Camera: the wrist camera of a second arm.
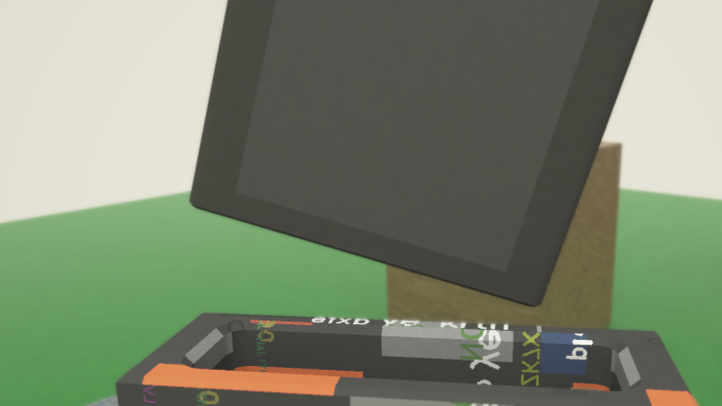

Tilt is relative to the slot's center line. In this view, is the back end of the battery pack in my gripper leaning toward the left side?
No

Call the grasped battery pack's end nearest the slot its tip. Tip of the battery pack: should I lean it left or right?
Right.

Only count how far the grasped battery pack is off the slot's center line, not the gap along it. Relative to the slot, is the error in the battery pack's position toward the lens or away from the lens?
Away from the lens

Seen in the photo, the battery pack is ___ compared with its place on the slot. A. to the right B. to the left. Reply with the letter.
B

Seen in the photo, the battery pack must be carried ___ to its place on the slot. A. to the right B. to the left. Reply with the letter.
A

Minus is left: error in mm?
-6.0 mm

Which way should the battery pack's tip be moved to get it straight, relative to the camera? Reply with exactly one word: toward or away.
toward

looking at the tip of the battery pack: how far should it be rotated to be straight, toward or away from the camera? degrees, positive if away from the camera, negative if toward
-4°

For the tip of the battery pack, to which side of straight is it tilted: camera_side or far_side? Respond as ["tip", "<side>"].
["tip", "far_side"]
